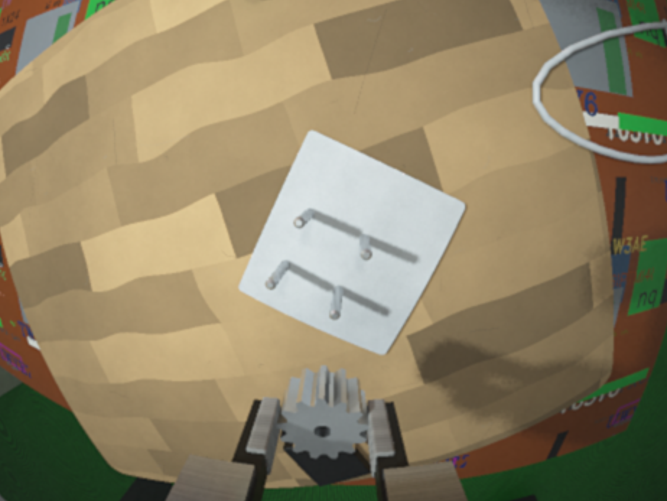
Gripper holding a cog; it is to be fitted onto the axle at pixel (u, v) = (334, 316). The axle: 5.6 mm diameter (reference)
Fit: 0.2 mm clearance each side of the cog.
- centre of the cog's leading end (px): (324, 396)
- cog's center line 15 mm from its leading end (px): (323, 421)
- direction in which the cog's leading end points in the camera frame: [0.00, 0.00, 1.00]
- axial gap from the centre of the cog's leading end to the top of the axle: 44.0 mm
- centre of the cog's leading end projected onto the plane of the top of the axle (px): (332, 343)
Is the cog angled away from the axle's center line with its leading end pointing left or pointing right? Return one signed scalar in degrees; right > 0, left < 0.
-3
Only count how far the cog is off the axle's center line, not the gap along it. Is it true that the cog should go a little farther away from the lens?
No
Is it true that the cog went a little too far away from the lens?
Yes
